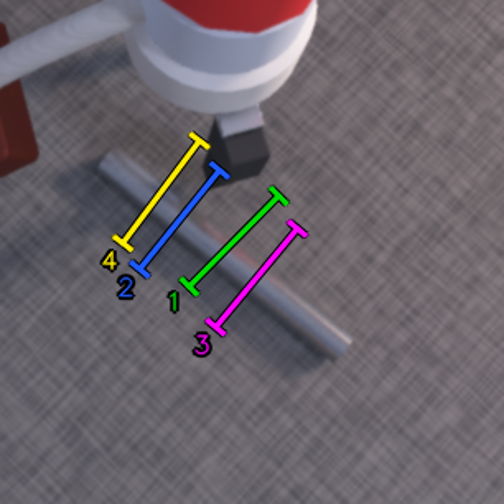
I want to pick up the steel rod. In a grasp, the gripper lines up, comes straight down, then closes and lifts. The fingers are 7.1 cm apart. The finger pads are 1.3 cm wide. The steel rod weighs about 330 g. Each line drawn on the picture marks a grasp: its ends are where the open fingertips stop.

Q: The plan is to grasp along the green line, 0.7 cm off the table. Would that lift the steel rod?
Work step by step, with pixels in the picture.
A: Open fingertips: (189, 286) and (278, 195)
Way in: clear.
The fingers overlap it by 1.2 cm from their tips.
Width at the pads: 1.8 cm
Once gripped, the pads press on it head-on.
Weight: about 330 g
Center of mass: (223, 252), 0.0 cm horizontally from the middle of where it's gripped
The pads can hold that.
Answer: Yes
